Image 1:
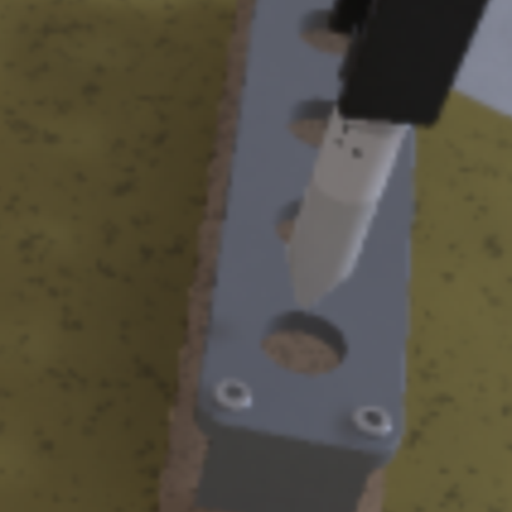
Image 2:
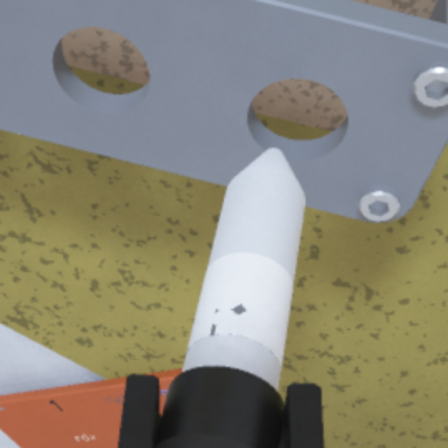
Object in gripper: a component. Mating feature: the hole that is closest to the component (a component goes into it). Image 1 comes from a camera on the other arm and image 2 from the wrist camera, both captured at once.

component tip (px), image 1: x=304, y=302
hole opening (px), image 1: x=303, y=342
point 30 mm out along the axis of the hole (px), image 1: x=344, y=206
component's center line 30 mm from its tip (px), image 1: x=354, y=161
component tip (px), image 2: x=273, y=155
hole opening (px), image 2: x=297, y=121
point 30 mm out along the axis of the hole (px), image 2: x=271, y=268
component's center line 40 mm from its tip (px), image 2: x=232, y=369
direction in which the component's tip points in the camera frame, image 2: [0.20, -0.75, 0.63]
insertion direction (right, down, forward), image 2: [0.20, -0.78, 0.59]
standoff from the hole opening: 7 mm
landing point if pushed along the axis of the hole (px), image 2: x=279, y=125
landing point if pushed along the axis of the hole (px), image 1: x=295, y=331
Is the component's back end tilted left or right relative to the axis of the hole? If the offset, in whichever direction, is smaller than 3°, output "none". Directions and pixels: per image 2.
none
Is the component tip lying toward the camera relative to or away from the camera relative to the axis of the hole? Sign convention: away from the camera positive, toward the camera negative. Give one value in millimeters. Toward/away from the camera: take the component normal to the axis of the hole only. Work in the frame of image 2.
1
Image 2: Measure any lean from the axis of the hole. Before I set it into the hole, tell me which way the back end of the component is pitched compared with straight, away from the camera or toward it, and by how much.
Toward the camera by 3°
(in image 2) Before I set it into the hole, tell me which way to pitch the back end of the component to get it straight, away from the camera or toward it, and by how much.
Away from the camera by 3°
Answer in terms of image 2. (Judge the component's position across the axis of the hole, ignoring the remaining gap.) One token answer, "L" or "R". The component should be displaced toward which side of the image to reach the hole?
R
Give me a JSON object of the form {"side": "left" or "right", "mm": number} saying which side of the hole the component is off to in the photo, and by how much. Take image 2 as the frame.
{"side": "left", "mm": 2}
